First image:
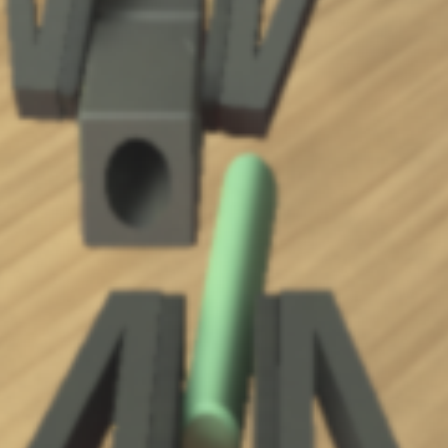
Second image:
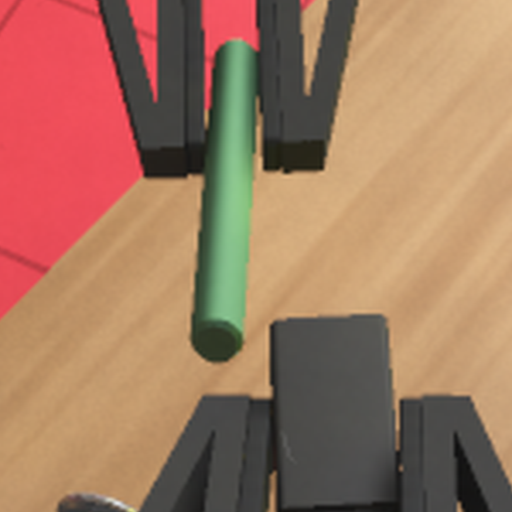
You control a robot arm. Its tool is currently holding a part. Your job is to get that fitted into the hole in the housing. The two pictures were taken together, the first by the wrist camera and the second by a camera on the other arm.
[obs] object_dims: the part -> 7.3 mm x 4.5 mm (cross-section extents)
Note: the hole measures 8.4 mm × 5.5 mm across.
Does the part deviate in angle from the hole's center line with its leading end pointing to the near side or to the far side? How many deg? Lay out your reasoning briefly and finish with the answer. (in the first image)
If it were straight, the part would be seen about 34° from end-on
It's seen about 37° from end-on
Its tail end leans 37 - 34 = 3° to the far side, so its leading end points to the near side
So: near side, 3 degrees

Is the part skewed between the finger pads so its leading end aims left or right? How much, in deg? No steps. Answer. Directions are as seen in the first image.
right, 5 degrees

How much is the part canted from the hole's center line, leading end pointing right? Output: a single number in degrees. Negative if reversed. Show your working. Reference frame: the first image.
Leading end at (251, 189)
20 mm back along its center line: (222, 366)
If it were straight, that would be at (246, 353)
The difference has a component of 23.2 px left
At about 13.98 px/mm, that's 23.2 / 13.98 = 1.7 mm
Its tail end leans asin(1.7 / 20) = 5° that way, so its leading end points right
So: +5
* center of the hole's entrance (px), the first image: (137, 183)
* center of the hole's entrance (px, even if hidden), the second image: (327, 346)
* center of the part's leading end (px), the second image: (216, 345)
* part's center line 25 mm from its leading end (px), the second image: (235, 86)
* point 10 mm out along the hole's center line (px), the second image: (320, 232)
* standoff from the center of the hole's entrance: 0.6 mm
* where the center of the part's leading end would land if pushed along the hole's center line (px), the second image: (216, 352)
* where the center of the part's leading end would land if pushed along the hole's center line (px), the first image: (251, 184)
